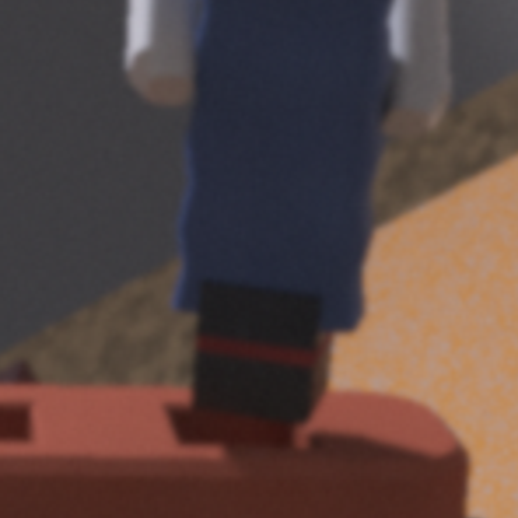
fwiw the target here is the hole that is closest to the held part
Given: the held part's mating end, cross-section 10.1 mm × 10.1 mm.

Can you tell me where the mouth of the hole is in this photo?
(239, 424)
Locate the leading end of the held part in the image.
(259, 400)
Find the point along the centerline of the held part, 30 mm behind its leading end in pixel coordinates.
(293, 55)
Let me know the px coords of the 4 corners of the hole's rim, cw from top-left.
(166, 404), (294, 406), (317, 446), (181, 444)
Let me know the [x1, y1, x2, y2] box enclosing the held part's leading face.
[192, 376, 325, 426]
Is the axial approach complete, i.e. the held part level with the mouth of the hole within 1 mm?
No
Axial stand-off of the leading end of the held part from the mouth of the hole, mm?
3 mm
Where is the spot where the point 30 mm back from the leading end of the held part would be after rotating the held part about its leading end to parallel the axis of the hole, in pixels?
(279, 53)
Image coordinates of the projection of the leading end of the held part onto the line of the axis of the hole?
(241, 391)
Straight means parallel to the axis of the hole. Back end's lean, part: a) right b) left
a
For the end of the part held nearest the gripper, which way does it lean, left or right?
right
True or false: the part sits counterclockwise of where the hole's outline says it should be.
False.
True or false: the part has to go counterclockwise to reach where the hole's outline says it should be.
True.
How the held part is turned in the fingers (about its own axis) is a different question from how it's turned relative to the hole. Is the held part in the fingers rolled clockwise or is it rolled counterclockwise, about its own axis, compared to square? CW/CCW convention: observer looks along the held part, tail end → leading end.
Clockwise
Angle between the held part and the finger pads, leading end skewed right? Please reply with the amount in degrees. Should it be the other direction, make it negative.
+5
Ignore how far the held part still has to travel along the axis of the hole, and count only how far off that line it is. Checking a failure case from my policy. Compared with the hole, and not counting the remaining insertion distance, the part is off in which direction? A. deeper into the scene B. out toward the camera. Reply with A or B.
B
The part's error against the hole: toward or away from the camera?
Toward
